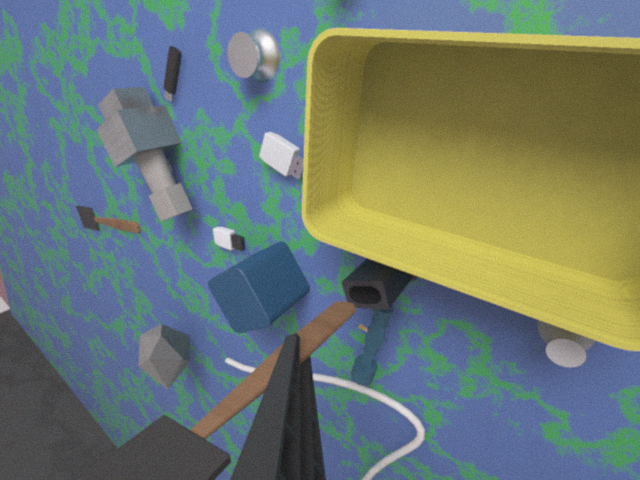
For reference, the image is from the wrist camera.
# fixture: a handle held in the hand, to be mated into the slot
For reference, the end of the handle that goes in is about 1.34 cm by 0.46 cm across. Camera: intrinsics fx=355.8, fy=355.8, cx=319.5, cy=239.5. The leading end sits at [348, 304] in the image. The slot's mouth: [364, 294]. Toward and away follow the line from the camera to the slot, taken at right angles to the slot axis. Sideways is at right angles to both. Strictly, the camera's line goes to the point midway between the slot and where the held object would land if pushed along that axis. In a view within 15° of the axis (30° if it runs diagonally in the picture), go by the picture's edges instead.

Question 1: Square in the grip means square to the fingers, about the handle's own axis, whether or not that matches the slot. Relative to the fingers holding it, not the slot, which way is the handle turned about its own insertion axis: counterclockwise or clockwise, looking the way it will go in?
Clockwise
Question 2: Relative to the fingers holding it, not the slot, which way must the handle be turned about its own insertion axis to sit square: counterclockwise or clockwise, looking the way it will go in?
Counterclockwise
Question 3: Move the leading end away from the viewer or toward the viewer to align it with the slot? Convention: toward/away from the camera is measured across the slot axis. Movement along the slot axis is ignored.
toward
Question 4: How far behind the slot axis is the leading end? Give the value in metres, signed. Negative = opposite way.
0.0036
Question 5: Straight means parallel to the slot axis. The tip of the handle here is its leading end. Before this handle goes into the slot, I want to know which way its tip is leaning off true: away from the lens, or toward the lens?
Away from the lens
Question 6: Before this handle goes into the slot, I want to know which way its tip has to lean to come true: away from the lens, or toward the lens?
Toward the lens
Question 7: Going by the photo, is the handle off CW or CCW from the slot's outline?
It's off 13° CW.
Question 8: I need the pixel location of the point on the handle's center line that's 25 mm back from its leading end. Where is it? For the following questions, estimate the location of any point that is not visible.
[322, 326]
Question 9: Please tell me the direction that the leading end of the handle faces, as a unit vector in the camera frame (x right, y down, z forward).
[0.53, -0.26, 0.80]
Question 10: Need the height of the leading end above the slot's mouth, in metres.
0.0104
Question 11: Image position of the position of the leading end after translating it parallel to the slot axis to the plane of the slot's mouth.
[357, 295]
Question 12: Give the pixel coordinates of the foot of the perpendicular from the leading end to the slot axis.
[355, 304]
